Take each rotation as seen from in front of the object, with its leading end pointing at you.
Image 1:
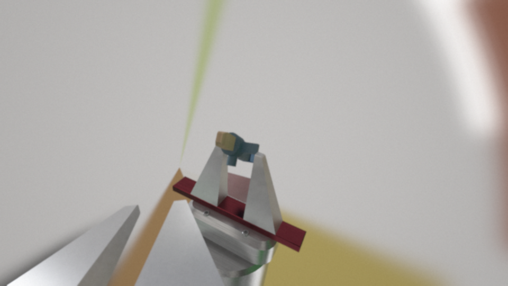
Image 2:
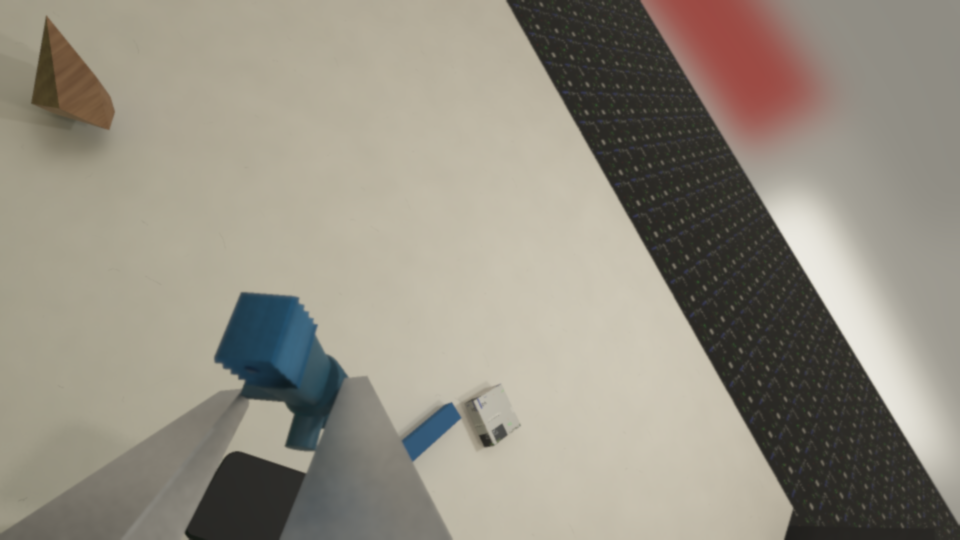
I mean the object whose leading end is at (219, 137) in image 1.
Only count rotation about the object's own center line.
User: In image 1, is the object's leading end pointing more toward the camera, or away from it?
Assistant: Toward
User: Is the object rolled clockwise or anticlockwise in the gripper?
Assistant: Anticlockwise
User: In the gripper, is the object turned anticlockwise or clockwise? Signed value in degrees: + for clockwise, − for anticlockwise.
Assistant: -11
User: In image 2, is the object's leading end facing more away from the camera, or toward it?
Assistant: Away
